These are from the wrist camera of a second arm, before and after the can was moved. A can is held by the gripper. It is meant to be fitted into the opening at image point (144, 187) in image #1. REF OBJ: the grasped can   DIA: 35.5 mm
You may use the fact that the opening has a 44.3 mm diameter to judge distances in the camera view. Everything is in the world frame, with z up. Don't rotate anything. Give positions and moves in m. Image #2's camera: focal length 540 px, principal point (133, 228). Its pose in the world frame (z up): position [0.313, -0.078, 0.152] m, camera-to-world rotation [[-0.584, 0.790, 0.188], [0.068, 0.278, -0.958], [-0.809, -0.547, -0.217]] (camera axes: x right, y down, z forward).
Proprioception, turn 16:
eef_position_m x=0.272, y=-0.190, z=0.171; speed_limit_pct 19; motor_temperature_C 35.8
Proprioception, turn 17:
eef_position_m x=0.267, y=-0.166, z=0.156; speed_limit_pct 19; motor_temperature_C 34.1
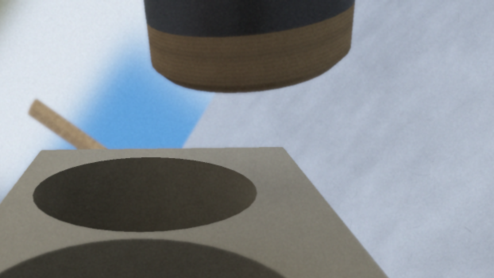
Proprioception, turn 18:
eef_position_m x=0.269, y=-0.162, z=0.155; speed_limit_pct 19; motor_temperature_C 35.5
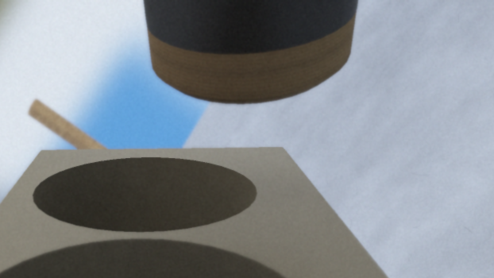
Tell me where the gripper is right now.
x=0.269, y=-0.162, z=0.155

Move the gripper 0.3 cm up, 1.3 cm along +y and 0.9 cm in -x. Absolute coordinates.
x=0.260, y=-0.149, z=0.158

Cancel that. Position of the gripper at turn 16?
x=0.272, y=-0.190, z=0.171
